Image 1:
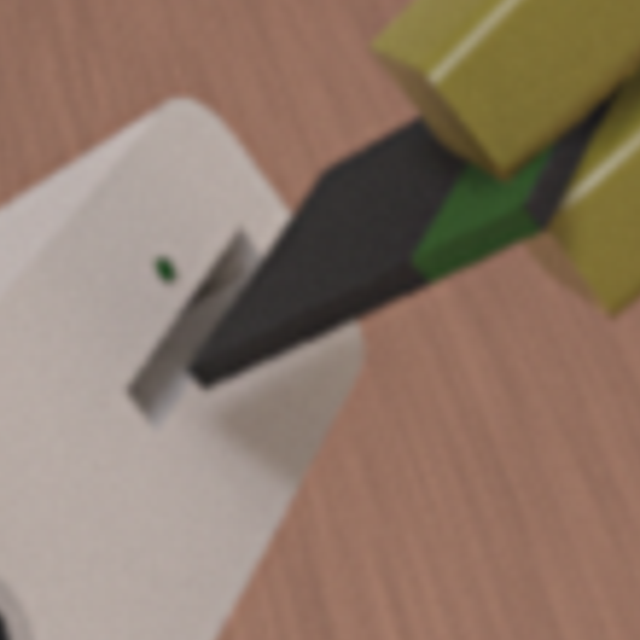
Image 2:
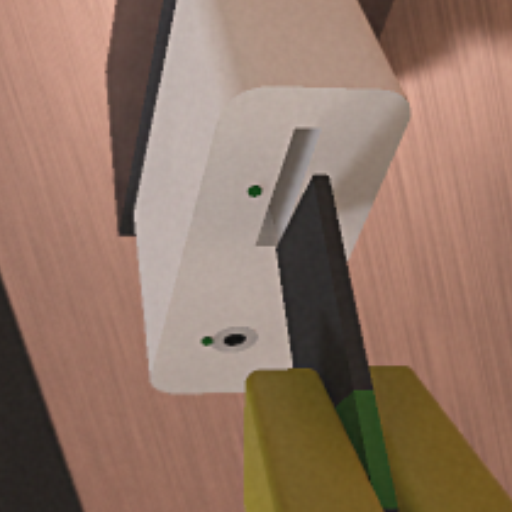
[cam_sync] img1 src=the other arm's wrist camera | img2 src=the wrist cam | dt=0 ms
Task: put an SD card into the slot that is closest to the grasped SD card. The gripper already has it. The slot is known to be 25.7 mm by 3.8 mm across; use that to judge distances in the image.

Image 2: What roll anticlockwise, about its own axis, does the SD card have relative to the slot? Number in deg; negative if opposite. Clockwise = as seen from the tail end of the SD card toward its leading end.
4
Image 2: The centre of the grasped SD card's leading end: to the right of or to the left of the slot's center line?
Right
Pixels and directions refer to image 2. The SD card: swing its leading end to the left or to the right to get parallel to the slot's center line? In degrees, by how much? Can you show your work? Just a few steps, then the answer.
Leading end at [300, 213]
20 mm back along its center line: [331, 392]
If it were straight, that would be at [349, 375]
The difference has a component of 22.5 px to the left
At about 8.87 px/mm, that's 22.5 / 8.87 = 2.5 mm
Its tail end leans asin(2.5 / 20) = 7° that way, so its leading end points to the right
Final answer: 7° left
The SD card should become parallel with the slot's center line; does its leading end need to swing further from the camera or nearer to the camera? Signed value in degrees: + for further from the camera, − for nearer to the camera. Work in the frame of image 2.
12
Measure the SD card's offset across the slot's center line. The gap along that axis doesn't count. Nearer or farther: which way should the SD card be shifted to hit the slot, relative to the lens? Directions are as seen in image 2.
Farther
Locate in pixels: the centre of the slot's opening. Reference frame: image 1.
[201, 322]
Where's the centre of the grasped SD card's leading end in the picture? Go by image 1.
[265, 276]
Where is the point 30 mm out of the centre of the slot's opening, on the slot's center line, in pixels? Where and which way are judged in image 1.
[541, 132]
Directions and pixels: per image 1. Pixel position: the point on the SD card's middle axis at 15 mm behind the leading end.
[410, 201]
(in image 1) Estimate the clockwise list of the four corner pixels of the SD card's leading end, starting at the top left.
[321, 169], [338, 190], [202, 393], [182, 370]
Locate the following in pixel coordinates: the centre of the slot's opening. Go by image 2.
[286, 190]
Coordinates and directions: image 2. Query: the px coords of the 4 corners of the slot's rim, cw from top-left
[294, 127], [322, 128], [279, 245], [255, 245]
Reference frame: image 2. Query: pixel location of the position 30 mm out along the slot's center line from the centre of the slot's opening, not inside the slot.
[359, 435]
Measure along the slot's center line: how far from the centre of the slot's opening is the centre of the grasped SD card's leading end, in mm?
5.2 mm
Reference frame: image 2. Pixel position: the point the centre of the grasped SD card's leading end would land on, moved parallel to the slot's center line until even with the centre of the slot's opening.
[289, 179]
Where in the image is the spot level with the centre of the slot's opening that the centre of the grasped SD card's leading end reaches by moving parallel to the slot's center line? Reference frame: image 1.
[210, 306]
